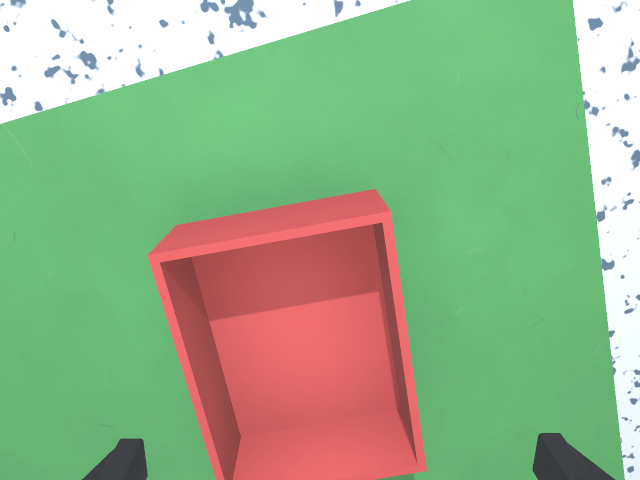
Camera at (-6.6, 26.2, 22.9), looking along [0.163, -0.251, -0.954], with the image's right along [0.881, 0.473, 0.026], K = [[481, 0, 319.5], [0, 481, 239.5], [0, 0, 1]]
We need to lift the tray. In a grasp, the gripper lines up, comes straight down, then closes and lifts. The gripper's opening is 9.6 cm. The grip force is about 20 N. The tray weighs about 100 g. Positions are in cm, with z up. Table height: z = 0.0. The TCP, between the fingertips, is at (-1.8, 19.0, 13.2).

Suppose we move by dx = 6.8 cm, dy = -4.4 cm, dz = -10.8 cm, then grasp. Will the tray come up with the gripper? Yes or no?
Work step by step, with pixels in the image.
Open fingertips: (307, 414) and (495, 412)
Their height above the table: 2.4 cm
Way in: clear.
The fingers overlap it by 2.1 cm from their tips.
Width at the pads: 0.5 cm
Once gripped, the pads press on it head-on.
Weight: about 100 g
Center of mass: (299, 339), 6.8 cm horizontally from the middle of where it's gripped
The pads can hold that.
Answer: Yes
